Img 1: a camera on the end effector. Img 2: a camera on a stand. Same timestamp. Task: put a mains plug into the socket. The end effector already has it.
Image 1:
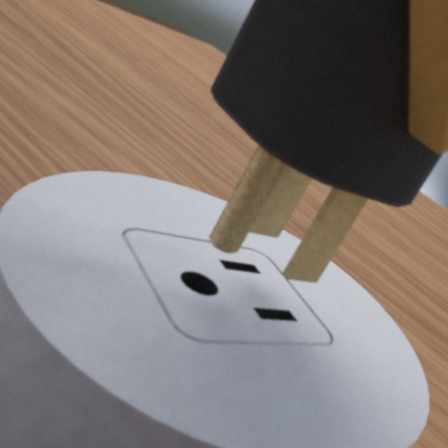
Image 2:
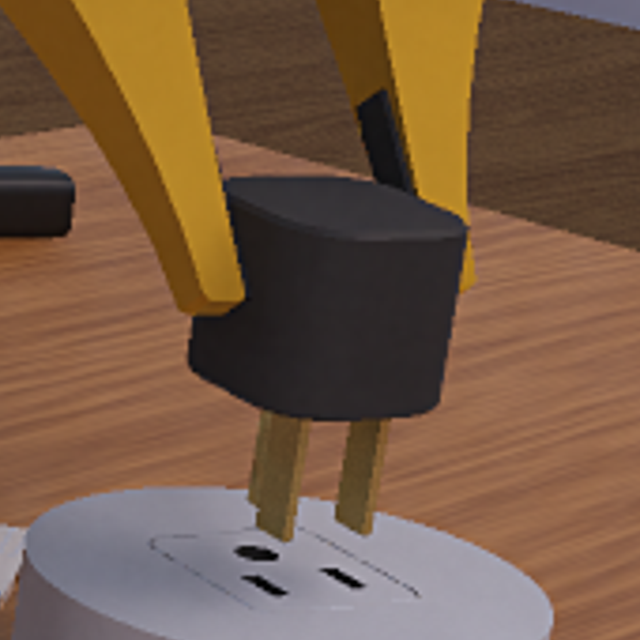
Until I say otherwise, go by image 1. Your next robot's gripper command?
It's lined up and straight, so slide it straight in.
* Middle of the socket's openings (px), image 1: (231, 286)
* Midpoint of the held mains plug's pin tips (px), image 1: (254, 251)
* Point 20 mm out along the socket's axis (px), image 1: (292, 179)
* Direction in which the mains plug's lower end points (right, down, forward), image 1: [-0.51, 0.83, 0.25]
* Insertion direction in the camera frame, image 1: [-0.51, 0.83, 0.25]
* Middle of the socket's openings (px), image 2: (282, 568)
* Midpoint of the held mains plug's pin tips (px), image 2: (290, 519)
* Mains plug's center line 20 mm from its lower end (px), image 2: (313, 373)
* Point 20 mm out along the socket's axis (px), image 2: (305, 424)
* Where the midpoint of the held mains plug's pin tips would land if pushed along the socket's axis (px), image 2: (282, 569)
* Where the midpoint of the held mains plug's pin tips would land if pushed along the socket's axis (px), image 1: (233, 287)
